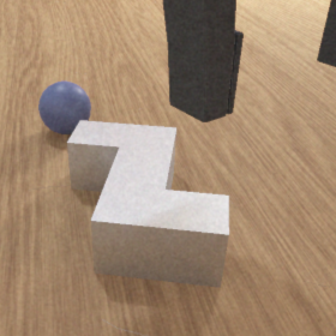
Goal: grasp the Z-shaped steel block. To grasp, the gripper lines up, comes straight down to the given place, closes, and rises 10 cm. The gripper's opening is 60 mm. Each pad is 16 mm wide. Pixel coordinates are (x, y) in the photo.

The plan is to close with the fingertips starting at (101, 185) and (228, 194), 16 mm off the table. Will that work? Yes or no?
Yes
